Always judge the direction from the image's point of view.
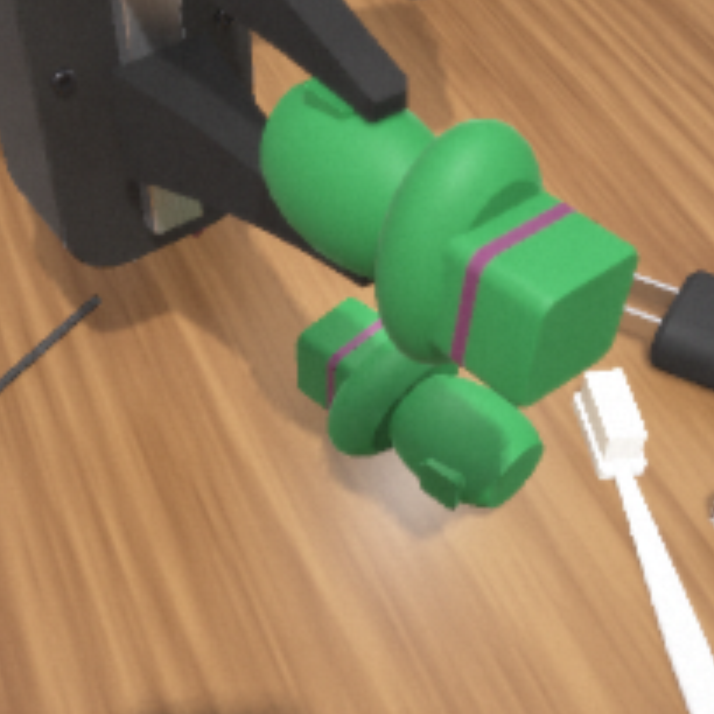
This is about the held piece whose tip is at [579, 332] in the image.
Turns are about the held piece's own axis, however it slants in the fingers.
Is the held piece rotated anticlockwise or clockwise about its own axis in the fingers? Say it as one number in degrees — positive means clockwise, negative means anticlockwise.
+5.5
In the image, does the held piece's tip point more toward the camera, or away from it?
toward
